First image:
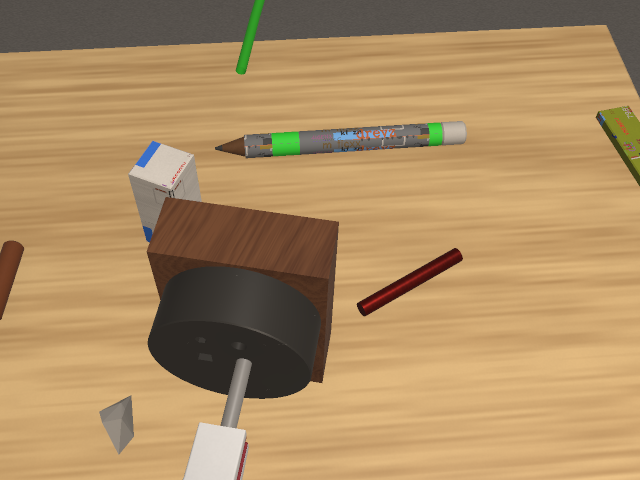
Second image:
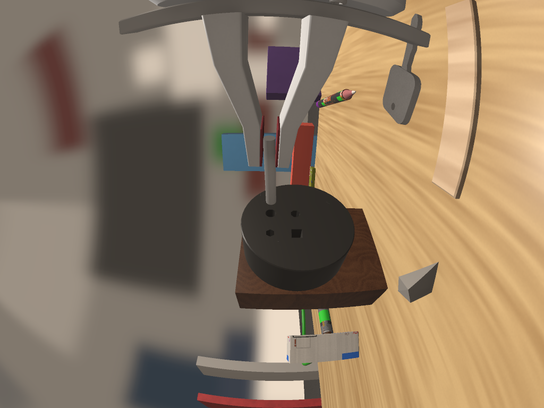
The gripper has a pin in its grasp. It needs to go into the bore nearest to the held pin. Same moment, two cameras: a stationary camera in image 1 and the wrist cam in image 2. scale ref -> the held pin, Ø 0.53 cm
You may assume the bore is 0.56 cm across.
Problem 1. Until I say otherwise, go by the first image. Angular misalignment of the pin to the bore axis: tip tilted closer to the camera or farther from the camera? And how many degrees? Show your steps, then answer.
If it were straight, the pin would be seen about 65° from end-on
It's seen about 63° from end-on
Its rear end leans 65 - 63 = 2° closer to the camera, so its tip points farther from the camera
Answer: farther, 2°

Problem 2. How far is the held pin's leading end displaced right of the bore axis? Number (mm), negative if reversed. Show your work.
Tip at [244, 362], bore at [239, 346]
Gap along the axis ≈ 5.7 mm
Pushed straight in, it lands at [247, 347]
Its miss has a component of 8.8 px right
Scale that way ≈ 2.92 px/mm
Offset = 8.8 / 2.92 = 3.0 mm
Answer: 3.0

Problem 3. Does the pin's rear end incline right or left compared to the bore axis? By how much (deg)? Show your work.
Tip at [244, 362]
20 mm back along its center line: [230, 416]
If it were straight, that would be at [230, 417]
The difference has a component of 0.3 px left
At about 3.09 px/mm, that's 0.3 / 3.09 = 0.1 mm
Its rear end leans asin(0.1 / 20) = 0° that way
Answer: 0°
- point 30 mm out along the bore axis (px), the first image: [218, 428]
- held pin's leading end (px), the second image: [271, 201]
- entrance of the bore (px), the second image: [270, 213]
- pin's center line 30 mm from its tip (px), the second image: [269, 150]
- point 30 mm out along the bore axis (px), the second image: [271, 165]
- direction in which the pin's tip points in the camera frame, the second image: [0.03, 0.73, 0.69]
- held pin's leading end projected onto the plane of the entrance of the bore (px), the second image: [270, 209]
